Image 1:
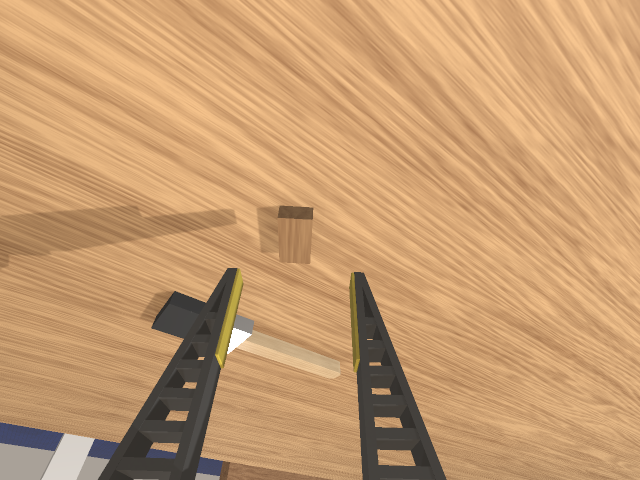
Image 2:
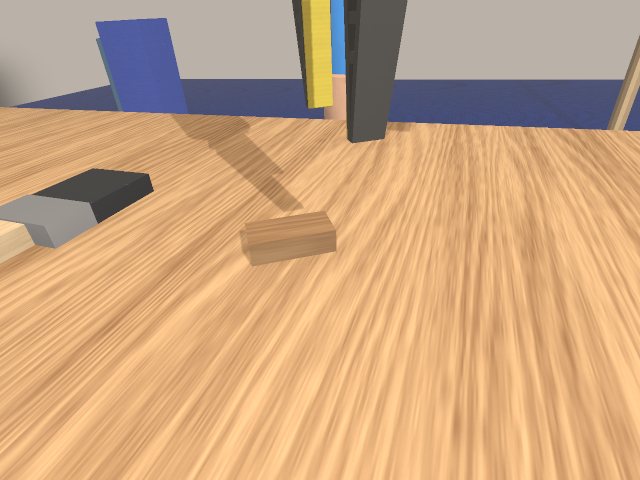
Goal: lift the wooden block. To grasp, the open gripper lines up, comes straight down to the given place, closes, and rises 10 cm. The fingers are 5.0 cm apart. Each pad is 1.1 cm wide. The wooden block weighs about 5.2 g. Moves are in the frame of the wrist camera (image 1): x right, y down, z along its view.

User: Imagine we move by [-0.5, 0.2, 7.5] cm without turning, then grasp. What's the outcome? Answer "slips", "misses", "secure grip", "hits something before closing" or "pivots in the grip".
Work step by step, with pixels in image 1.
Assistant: Open fingertips: [260, 267] and [332, 270]
Their height above the table: 0.5 cm
Way in: clear.
Between the pads: nothing. They close 0.7 cm to the side of it.
Answer: misses

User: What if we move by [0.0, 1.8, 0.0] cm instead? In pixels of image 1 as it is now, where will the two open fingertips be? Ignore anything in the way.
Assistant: [242, 315] and [350, 319]

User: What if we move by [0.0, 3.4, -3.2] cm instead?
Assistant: [221, 379] and [358, 384]
